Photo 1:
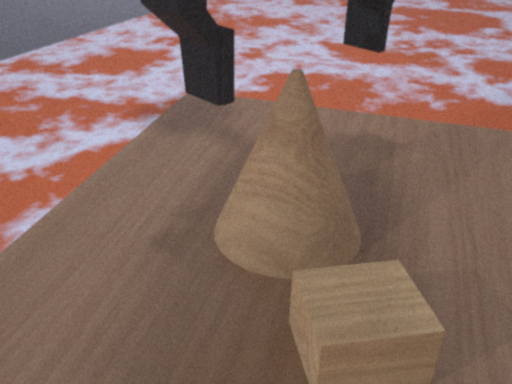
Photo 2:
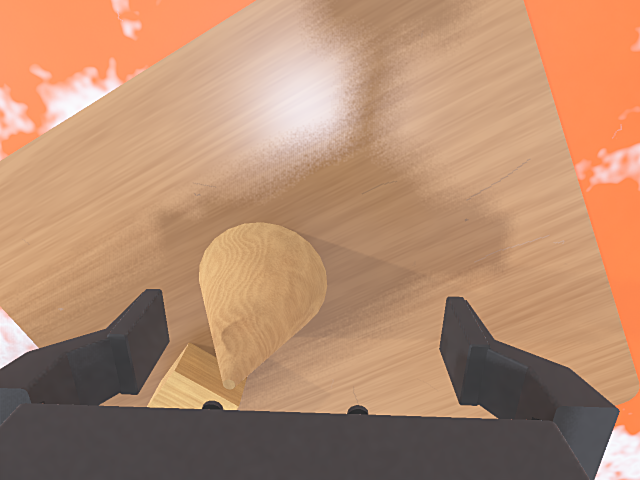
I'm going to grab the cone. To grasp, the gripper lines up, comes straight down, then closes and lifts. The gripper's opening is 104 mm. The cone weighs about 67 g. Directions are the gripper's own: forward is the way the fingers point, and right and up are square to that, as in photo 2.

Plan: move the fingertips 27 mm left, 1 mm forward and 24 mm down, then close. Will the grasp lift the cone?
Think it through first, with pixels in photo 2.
Open fingertips: (108, 364) and (366, 372)
Their height above the table: 69 mm
Way in: clear.
The fingers overlap it by 11 mm from their tips.
Width at the pads: 12 mm
Once gripped, the pads press on it about 25° from head-on.
Weight: about 67 g
Center of mass: (256, 303), 0 mm horizontally from the middle of where it's gripped
The pads can hold that.
Answer: Yes

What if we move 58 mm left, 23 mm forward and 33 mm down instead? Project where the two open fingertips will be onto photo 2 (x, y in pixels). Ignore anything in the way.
(71, 344) and (294, 351)

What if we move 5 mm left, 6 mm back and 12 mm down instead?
(150, 351) and (427, 359)

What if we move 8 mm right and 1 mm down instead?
(186, 318) and (462, 325)

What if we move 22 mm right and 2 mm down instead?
(225, 322) and (502, 329)
